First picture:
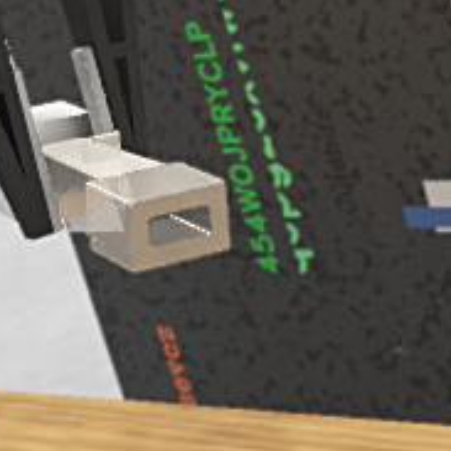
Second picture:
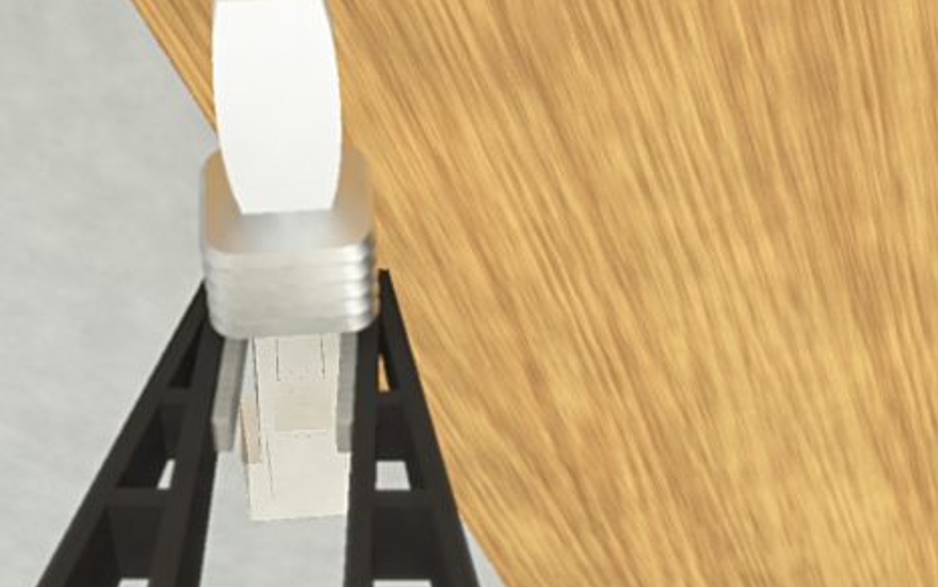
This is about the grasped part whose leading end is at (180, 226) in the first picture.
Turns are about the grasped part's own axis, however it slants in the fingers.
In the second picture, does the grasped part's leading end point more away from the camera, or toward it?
Away

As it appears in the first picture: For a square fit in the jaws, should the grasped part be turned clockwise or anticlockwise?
Anticlockwise

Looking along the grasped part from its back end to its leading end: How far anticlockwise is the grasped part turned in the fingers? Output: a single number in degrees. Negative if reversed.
6

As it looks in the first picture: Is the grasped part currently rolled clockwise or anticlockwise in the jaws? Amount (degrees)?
Clockwise, 6°
